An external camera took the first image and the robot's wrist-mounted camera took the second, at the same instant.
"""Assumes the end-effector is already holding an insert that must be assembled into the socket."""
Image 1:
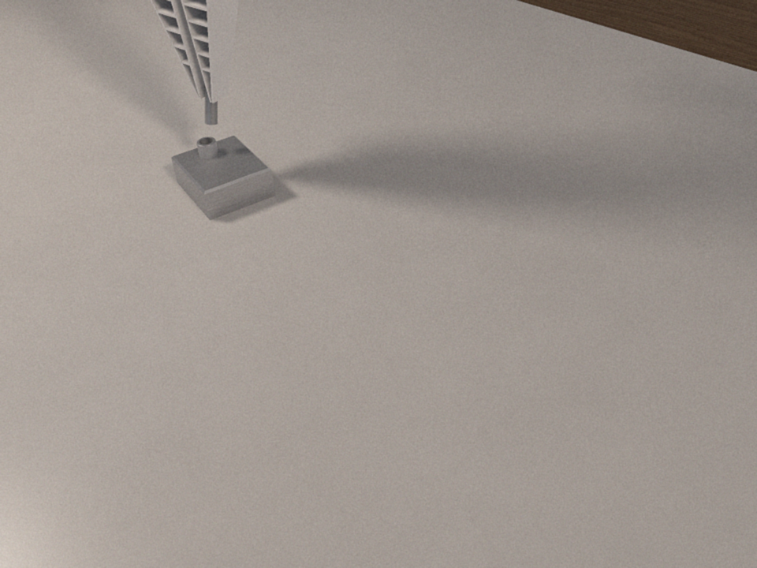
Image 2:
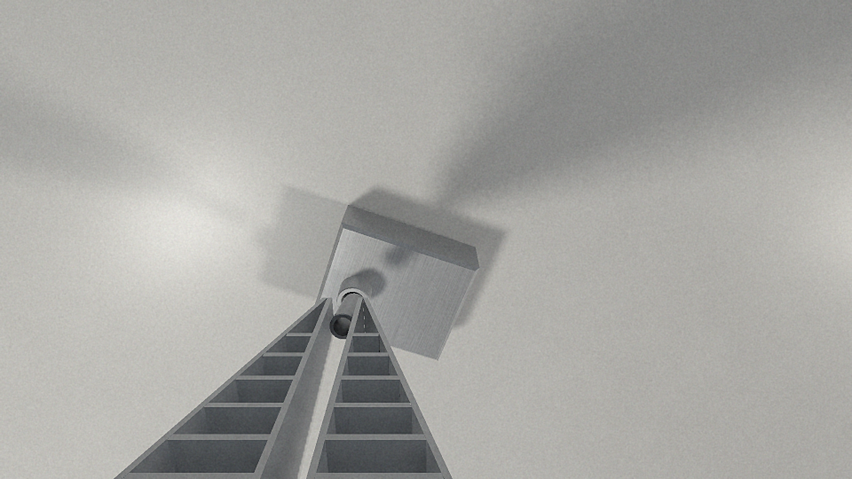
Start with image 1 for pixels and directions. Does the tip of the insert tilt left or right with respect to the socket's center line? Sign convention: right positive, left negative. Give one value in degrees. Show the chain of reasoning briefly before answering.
Tip at (211, 123)
10 mm back along its center line: (211, 109)
If it were straight, that would be at (208, 110)
The difference has a component of 2.7 px right
At about 1.45 px/mm, that's 2.7 / 1.45 = 1.9 mm
Its rear end leans asin(1.9 / 10) = 11° that way, so its tip points left
Answer: -11
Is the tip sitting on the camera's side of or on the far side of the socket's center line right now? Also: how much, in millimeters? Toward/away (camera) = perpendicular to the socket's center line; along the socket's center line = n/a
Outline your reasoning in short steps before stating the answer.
Image 1: tip at (211, 123), socket at (206, 141)
Image 2: tip at (354, 304), socket at (353, 302)
Let g be the gap along the axis, d the offset away from image 1's camera, and s the offset to the right in image 1
s ≈ 6.2 mm
In image 1 it looks 11.7 mm out along the axis: 0.88 g + 0.47 d = 11.7
In image 2 it looks 0.7 mm across the axis (right is positive): -0.92 d + 0.38 s = 0.7
Solving: g = 12.3 mm, d = 1.8 mm
Answer: far side, 1.8 mm
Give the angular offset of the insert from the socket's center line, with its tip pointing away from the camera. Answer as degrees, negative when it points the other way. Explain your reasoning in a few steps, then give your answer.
If it were straight, the insert would be seen about 63° from end-on
It's seen about 73° from end-on
Its rear end leans 73 - 63 = 10° away from the camera, so its tip points towards the camera
Answer: -10
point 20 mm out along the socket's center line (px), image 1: (200, 115)
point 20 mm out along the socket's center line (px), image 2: (346, 329)
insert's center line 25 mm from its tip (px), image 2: (343, 325)
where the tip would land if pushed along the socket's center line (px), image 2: (357, 289)
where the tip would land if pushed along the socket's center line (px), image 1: (214, 138)
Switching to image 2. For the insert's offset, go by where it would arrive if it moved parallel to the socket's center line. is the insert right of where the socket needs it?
yes
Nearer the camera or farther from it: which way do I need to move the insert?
Farther from it.
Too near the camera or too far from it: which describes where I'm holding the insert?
Too near the camera.
